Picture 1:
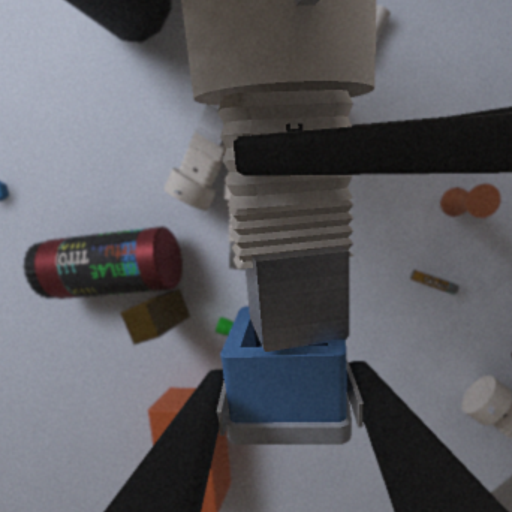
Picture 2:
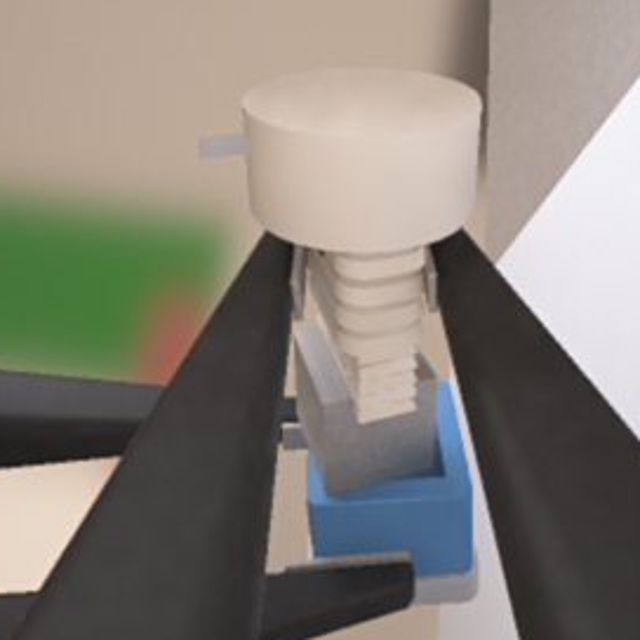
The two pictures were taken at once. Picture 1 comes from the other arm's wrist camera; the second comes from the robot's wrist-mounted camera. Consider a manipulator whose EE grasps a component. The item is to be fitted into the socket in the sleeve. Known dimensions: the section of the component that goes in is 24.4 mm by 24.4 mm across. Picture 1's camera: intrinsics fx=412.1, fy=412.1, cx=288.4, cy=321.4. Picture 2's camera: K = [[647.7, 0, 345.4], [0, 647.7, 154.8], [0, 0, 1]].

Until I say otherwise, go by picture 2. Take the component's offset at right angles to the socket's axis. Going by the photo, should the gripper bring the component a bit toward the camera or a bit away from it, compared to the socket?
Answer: A bit away from the camera, 3 mm.
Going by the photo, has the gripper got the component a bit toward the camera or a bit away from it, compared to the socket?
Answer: A bit toward the camera, 3 mm.
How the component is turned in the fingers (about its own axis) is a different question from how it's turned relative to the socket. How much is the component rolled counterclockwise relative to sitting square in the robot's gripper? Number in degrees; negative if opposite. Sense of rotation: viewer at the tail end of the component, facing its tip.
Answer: 17
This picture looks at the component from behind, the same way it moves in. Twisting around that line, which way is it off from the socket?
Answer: Counterclockwise.
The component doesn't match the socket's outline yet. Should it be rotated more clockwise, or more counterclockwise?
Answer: It should be rotated more clockwise.
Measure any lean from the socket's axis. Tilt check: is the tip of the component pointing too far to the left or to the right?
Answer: left
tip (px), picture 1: [296, 329]
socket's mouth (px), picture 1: [286, 326]
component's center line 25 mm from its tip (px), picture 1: [292, 247]
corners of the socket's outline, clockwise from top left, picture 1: [252, 311], [326, 309], [327, 345], [240, 347]
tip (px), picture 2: [361, 443]
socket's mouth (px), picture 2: [384, 435]
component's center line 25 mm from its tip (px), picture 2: [361, 353]
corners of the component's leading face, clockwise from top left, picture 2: [300, 419], [390, 397], [429, 469], [327, 497]
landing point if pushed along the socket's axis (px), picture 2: [362, 448]
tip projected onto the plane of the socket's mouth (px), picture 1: [296, 334]
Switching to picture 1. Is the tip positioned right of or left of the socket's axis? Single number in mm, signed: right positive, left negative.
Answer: 3
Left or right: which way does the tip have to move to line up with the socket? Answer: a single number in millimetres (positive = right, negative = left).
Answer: -3
